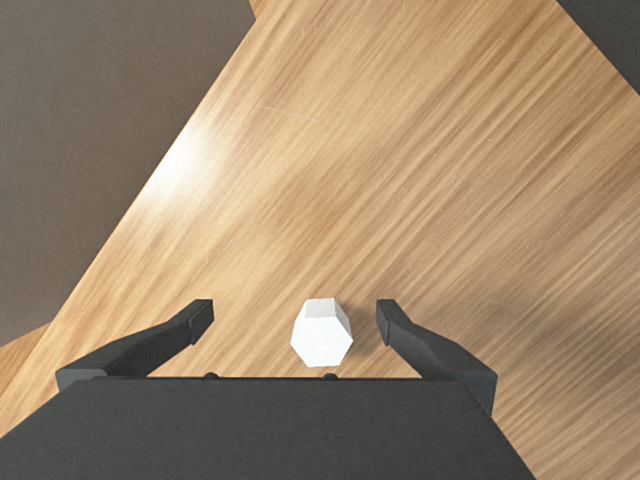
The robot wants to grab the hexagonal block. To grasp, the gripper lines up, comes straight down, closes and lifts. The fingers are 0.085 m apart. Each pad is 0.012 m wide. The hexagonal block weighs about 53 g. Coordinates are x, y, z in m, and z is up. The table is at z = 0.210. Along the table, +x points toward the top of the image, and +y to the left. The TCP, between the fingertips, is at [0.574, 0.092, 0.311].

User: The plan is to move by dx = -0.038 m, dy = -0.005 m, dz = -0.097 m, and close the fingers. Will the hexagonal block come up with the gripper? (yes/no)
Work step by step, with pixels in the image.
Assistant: Open fingertips: [266, 297] and [358, 297]
Their height above the table: 0.003 m
Way in: clear.
The fingers overlap it by 0.032 m from their tips.
They only catch its edge, so the first finger pushes it aside.
Answer: no
